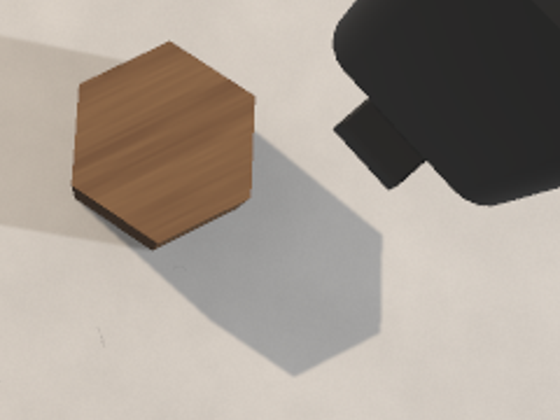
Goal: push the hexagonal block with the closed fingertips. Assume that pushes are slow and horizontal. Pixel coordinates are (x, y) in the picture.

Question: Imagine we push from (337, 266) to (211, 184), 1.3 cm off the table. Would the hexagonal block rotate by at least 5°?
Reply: No.
